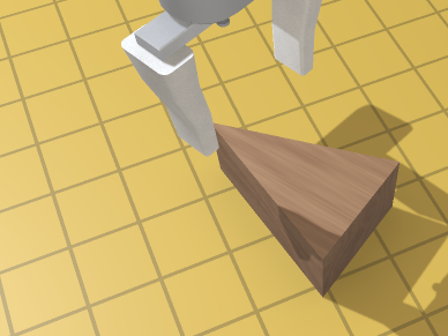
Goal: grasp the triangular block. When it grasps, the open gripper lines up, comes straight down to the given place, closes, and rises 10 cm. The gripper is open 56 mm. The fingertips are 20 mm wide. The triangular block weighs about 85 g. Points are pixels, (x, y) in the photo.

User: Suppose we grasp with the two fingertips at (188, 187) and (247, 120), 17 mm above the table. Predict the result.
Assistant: It's held firmly, and lifts cleanly.
